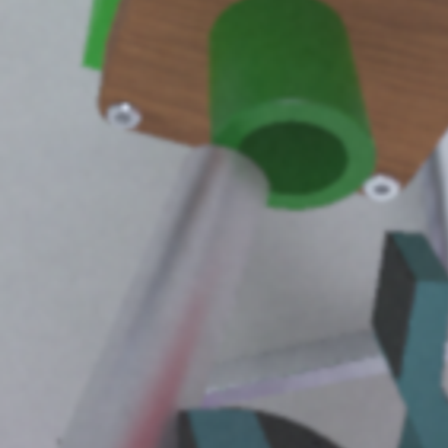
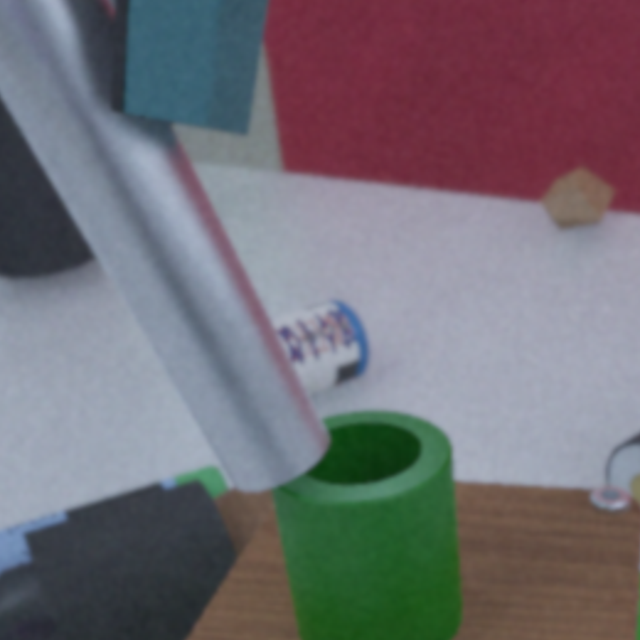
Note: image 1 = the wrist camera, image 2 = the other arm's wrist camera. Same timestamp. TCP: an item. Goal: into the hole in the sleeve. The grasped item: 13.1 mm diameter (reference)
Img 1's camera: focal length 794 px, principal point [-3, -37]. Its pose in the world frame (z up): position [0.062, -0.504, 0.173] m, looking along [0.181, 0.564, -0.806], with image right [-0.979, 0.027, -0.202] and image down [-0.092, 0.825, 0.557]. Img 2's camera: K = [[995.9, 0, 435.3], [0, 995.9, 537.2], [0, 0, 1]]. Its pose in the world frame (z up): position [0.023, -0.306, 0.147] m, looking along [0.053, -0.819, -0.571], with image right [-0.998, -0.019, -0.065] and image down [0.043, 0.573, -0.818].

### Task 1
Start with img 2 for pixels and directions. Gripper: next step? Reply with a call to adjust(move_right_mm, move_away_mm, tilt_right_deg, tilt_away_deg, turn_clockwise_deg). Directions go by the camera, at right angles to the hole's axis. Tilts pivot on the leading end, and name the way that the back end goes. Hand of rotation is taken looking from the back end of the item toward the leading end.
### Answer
adjust(9.7, 2.0, 17, -1, 0)
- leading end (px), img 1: [224, 178]
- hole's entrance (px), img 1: [291, 159]
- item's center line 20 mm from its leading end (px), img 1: [182, 289]
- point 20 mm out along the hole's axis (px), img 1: [306, 279]
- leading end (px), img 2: [280, 457]
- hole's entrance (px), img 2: [359, 452]
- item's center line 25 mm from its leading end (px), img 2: [177, 270]
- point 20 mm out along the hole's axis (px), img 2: [340, 298]
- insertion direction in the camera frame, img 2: [0.07, 0.82, 0.57]
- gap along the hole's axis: 2.0 mm
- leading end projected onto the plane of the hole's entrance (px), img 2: [282, 471]
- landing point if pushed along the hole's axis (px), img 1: [223, 168]
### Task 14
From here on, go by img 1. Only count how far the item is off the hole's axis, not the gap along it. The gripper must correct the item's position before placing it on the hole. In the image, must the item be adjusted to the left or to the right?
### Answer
To the right
